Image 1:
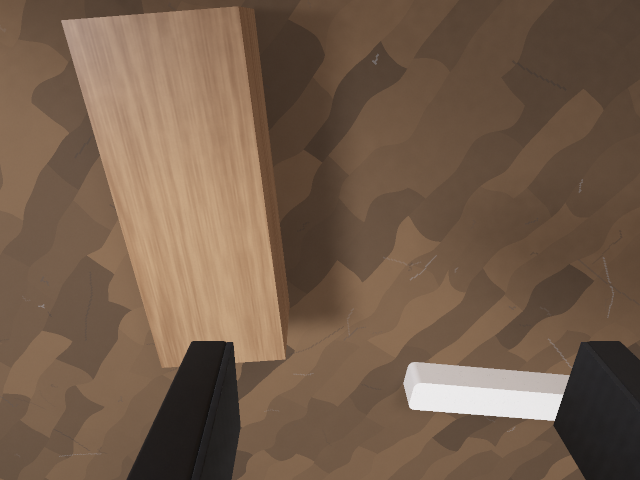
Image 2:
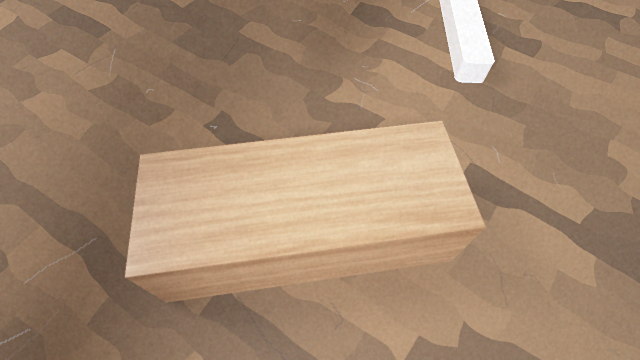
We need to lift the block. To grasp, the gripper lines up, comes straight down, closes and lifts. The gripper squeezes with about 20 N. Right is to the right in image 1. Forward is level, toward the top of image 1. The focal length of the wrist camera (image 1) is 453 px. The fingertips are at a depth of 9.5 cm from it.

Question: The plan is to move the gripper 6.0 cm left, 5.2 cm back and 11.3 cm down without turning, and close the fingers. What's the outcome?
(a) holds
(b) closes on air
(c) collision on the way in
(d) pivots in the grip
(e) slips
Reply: a

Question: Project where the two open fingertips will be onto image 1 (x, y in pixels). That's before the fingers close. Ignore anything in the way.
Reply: (154, 298) and (297, 299)
